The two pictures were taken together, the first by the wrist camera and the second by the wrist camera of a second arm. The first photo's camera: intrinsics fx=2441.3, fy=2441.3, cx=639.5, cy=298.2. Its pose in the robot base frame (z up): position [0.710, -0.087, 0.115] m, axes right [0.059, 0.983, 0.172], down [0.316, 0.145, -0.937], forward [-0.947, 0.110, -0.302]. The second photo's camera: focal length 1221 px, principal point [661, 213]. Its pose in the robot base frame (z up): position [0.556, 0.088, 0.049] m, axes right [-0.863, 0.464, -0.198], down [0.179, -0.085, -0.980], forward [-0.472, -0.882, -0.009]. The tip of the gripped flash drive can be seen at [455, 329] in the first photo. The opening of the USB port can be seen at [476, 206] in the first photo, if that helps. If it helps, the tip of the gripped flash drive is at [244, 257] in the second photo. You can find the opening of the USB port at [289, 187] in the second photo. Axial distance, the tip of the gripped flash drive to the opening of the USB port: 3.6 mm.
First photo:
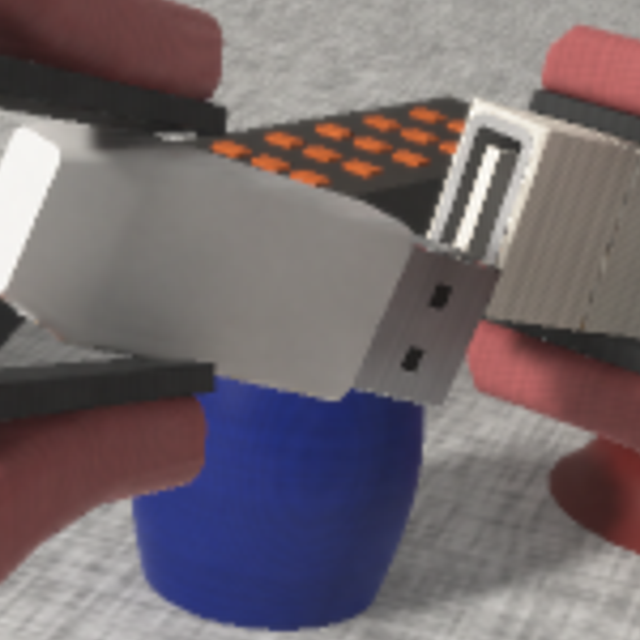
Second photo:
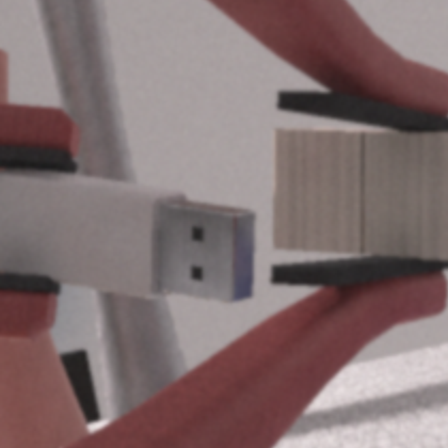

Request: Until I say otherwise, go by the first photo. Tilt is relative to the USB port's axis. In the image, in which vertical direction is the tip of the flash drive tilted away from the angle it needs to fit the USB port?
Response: Down

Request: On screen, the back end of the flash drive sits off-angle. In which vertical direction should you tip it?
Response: Down

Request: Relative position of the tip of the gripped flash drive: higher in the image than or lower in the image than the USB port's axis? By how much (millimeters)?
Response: Lower, 10.0 mm

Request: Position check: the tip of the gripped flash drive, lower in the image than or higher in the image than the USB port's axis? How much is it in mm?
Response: Lower, 10.0 mm

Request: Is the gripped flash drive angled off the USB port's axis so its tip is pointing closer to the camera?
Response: Yes

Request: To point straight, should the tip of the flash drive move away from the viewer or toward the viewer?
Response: away

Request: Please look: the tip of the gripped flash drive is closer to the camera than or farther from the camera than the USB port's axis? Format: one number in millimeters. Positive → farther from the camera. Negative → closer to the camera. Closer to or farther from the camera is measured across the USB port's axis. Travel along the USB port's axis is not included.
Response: -2.8

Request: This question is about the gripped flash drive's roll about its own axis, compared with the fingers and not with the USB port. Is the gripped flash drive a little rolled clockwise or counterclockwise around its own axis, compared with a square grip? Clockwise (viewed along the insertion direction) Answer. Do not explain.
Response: Clockwise
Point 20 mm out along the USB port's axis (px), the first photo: [306, 172]
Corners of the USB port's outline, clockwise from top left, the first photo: [479, 123], [524, 142], [474, 289], [430, 268]
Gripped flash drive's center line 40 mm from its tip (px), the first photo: [64, 224]
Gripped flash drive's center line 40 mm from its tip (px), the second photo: [5, 217]
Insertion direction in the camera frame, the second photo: [0.97, 0.05, -0.25]
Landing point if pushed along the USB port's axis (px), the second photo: [268, 258]
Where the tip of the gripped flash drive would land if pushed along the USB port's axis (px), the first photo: [483, 333]
